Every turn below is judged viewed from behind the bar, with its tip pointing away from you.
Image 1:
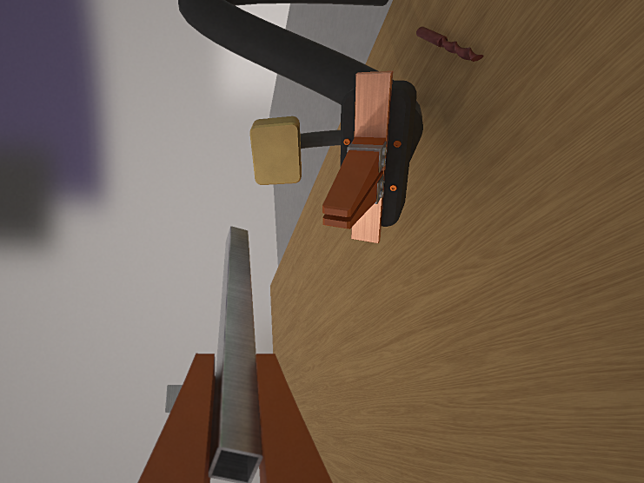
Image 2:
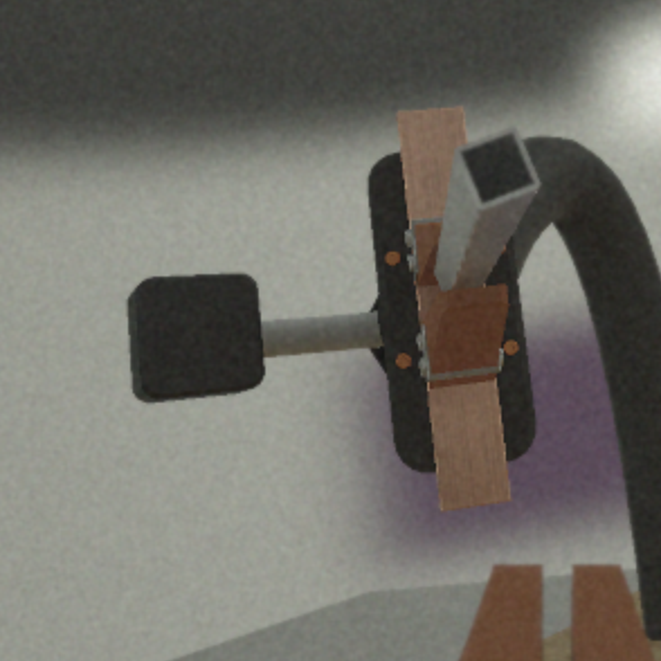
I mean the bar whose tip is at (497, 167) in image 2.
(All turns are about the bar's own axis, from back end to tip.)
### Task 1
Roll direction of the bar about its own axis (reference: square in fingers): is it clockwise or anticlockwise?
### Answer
Clockwise

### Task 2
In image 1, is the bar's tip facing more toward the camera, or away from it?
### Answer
Away

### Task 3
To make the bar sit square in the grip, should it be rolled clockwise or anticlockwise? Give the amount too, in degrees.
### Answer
16 degrees anticlockwise

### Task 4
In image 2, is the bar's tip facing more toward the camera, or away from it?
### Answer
Toward
